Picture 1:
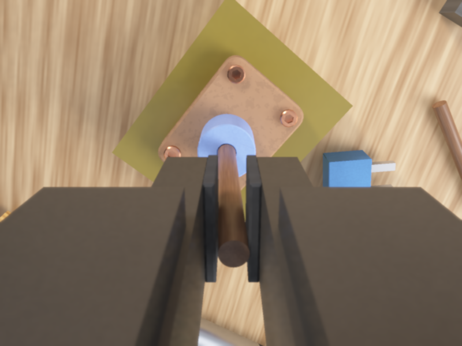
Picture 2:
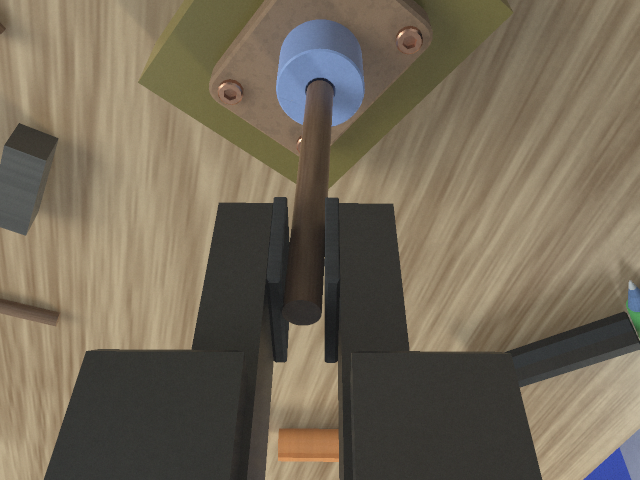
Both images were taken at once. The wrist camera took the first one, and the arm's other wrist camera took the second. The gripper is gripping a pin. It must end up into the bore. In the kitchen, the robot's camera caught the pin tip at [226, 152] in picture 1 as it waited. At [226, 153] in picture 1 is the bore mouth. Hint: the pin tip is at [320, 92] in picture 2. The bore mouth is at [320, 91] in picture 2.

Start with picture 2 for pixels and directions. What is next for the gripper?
It's lined up and straight, so push it straight in.

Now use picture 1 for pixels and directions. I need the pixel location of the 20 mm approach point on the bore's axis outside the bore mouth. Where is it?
[225, 174]

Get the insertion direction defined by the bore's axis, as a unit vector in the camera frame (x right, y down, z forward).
[0.00, -0.38, 0.93]

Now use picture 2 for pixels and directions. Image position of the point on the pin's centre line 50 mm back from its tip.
[307, 246]

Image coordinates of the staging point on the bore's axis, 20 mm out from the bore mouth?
[319, 141]

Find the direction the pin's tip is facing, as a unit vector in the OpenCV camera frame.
[0.04, -0.69, 0.72]

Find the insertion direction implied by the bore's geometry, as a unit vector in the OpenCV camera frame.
[0.01, -0.68, 0.74]

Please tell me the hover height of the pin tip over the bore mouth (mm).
0.3 mm

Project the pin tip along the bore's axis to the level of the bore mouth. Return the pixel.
[320, 91]

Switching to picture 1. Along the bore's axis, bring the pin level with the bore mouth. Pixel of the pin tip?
[226, 152]
